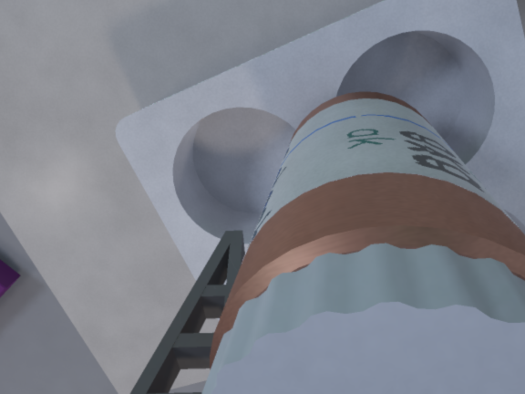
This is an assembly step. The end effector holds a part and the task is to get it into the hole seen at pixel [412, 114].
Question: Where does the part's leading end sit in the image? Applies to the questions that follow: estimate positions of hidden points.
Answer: [360, 166]
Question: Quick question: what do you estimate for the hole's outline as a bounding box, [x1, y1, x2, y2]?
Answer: [333, 30, 494, 187]
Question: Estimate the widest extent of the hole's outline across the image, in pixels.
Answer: 167
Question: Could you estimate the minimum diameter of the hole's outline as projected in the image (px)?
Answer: 150
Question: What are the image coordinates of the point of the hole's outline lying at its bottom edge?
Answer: [404, 187]
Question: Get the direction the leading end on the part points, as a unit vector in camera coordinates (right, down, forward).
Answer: [0.14, -0.37, 0.92]
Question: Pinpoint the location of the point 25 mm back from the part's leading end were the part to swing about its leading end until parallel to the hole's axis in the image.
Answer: [370, 188]
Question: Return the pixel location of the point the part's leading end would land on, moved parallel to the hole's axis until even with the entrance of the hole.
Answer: [359, 162]
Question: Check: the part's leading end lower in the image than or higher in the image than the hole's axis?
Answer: Lower
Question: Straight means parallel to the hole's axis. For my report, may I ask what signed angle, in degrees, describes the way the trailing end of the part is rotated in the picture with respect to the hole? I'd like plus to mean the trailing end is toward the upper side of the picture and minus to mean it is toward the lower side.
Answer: -1.7°
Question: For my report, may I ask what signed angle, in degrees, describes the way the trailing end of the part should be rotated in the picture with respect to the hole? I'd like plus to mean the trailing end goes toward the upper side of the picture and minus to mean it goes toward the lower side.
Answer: +1.7°
